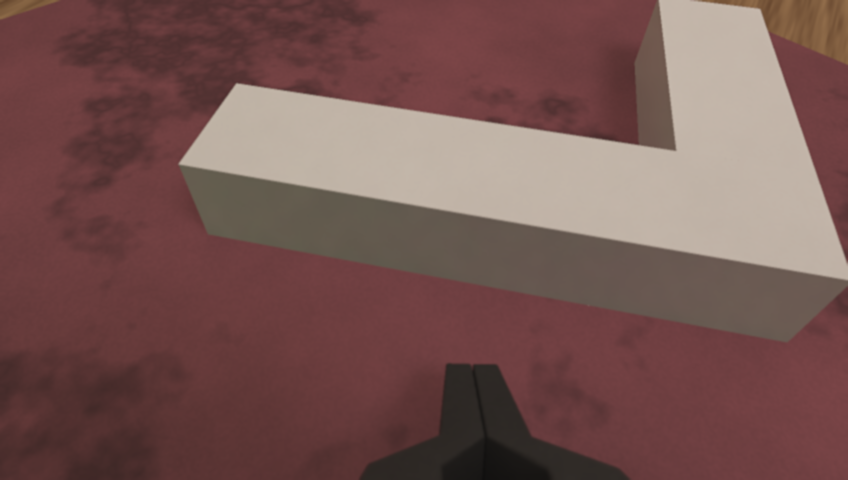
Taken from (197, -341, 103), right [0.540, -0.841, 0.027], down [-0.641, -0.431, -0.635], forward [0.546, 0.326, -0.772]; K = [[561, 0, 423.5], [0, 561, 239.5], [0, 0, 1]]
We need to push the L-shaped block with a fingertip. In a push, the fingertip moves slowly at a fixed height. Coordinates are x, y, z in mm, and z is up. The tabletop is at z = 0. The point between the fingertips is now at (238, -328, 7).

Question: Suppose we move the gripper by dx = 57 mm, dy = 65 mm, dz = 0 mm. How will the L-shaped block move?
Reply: It slides, and turns clockwise by about 30° (seen from above).
